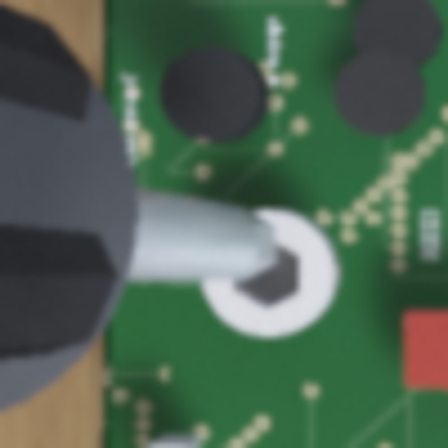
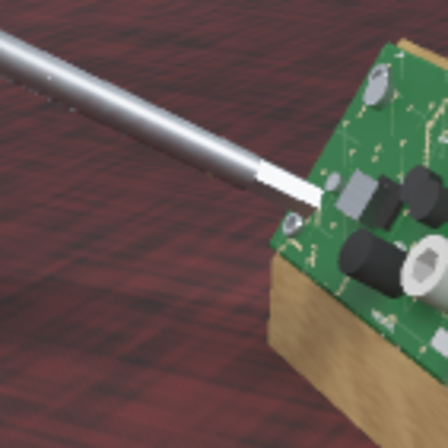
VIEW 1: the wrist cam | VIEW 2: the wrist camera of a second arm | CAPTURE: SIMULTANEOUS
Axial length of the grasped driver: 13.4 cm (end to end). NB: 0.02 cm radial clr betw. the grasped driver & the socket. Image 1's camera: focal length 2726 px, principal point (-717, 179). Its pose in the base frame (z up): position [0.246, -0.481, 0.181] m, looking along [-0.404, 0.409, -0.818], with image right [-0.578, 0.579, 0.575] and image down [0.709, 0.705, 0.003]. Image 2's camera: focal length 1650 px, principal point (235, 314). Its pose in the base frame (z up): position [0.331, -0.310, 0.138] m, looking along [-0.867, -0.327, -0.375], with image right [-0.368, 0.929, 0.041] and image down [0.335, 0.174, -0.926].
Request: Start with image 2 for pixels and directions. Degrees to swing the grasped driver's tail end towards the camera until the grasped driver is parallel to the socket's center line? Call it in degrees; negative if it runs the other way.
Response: 2
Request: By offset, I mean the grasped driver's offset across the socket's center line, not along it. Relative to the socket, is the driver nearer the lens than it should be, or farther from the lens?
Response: Farther
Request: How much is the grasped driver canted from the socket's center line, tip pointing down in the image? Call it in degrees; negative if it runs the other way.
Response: -3
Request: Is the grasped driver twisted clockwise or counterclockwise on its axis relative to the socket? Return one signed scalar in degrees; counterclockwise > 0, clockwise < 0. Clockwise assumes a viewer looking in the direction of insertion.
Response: 0
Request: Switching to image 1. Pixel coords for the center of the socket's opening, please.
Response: (267, 273)
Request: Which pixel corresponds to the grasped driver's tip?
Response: (242, 244)
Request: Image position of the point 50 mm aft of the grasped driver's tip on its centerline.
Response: (91, 229)
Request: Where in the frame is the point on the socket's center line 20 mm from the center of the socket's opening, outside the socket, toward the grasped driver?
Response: (239, 283)
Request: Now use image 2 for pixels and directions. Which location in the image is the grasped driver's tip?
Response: (312, 203)
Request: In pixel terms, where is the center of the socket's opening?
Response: (424, 265)
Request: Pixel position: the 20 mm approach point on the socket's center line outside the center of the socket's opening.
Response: (309, 203)
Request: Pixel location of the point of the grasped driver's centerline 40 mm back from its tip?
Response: (37, 71)
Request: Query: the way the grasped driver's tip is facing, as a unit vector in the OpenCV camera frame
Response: [0.81, 0.34, 0.48]
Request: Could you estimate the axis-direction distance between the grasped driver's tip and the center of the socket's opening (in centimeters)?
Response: 1.8 cm
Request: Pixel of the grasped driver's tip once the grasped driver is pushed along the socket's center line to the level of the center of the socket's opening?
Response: (415, 259)
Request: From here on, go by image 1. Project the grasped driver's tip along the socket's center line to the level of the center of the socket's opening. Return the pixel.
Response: (267, 238)
